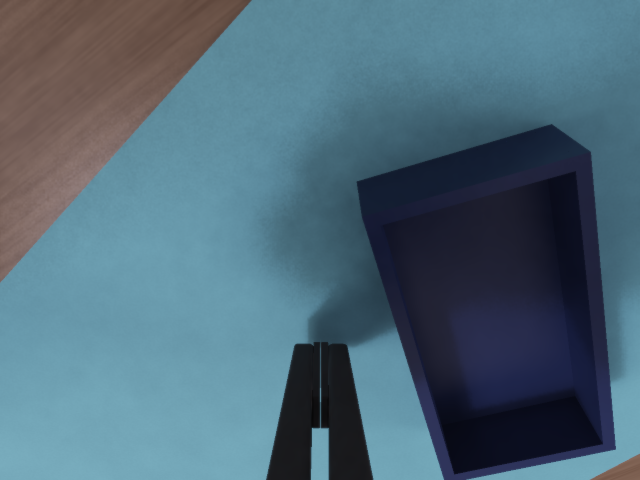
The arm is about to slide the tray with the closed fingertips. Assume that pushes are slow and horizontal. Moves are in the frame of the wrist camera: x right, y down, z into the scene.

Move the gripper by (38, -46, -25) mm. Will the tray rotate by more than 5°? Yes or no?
Yes
